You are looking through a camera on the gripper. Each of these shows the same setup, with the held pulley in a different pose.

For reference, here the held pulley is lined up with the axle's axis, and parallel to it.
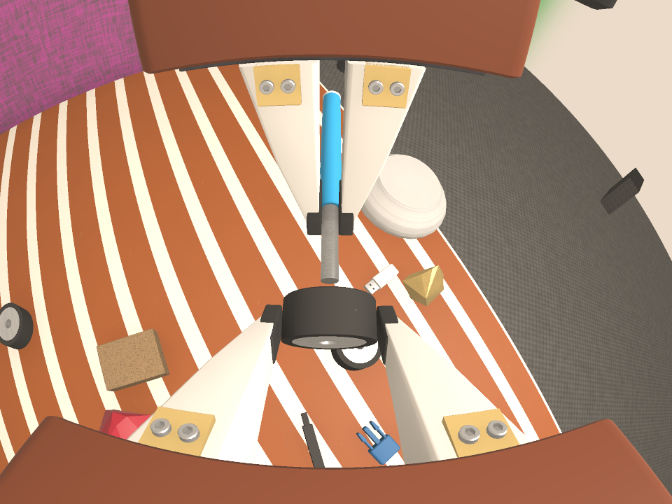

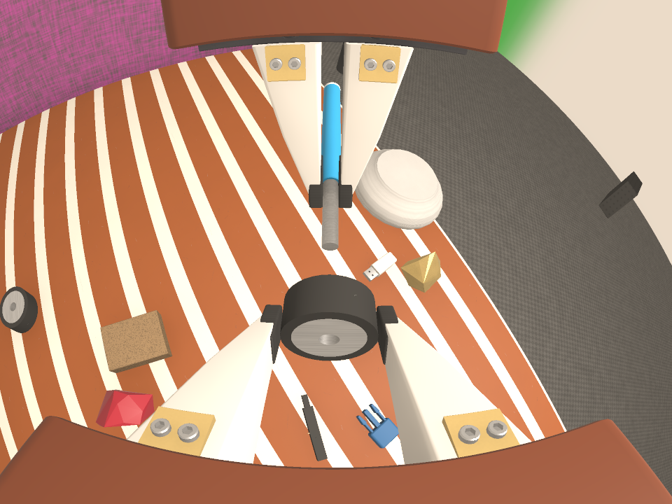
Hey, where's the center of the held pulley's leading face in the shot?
(329, 303)

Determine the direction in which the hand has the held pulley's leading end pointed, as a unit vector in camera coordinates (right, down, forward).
[0.00, -0.70, 0.71]

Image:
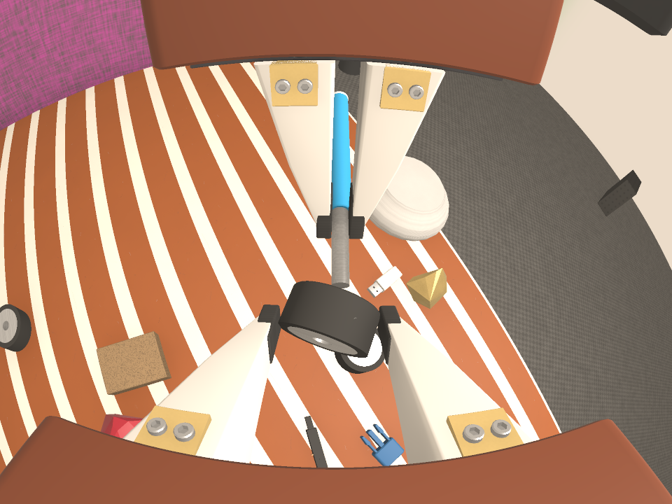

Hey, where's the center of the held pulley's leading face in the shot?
(336, 301)

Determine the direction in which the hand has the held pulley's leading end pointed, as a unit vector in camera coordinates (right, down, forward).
[0.33, -0.85, 0.42]

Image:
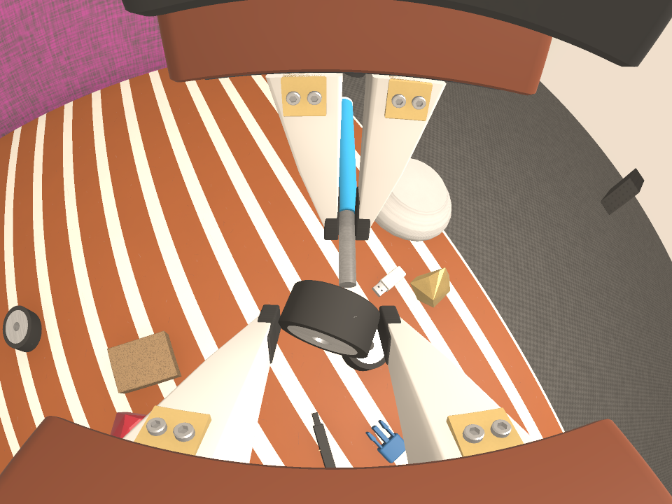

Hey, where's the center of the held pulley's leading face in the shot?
(336, 302)

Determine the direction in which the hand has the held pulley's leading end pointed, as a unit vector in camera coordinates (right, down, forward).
[0.34, -0.83, 0.44]

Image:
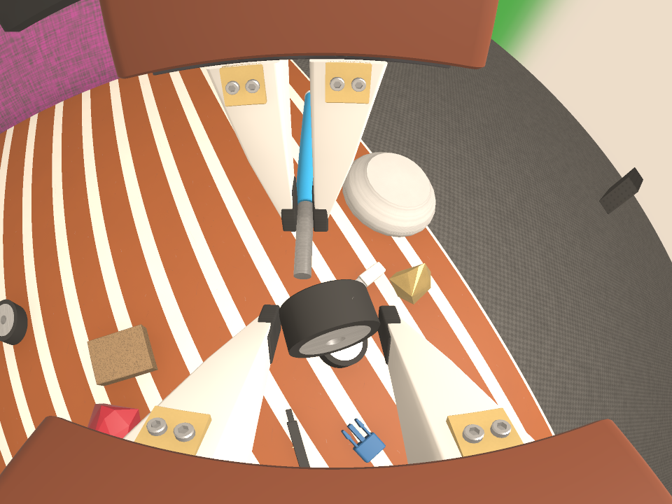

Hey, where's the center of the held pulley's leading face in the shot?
(322, 302)

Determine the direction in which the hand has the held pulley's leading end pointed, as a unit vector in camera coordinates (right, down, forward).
[-0.30, -0.82, 0.49]

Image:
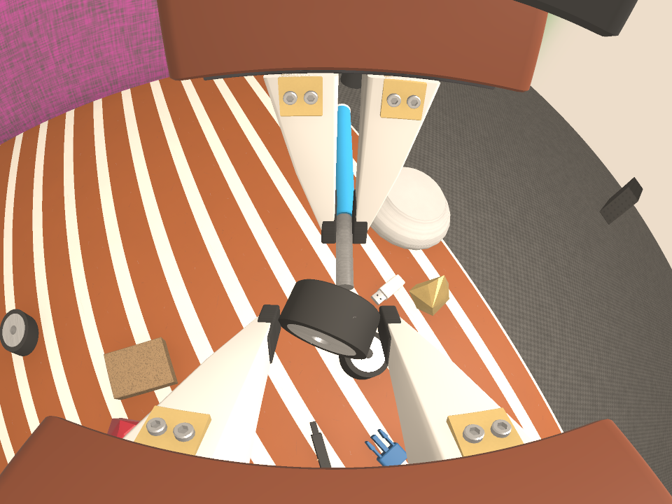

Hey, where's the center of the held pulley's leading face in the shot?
(337, 302)

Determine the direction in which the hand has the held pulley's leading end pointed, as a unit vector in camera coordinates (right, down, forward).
[0.37, -0.82, 0.44]

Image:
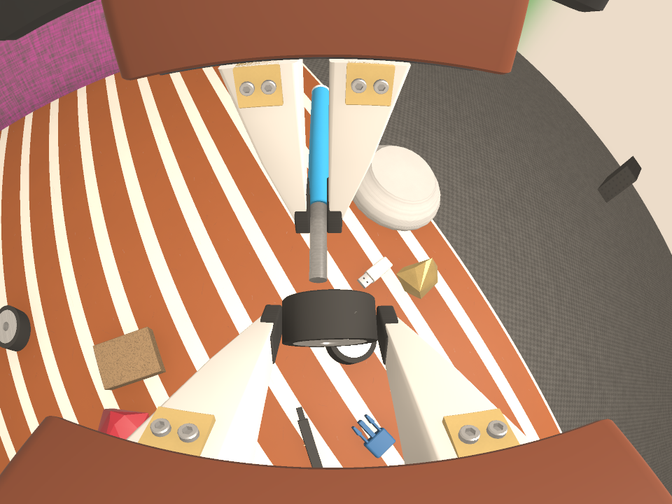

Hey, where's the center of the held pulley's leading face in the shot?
(328, 300)

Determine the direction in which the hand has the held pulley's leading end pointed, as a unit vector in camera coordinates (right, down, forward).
[-0.04, -0.93, 0.36]
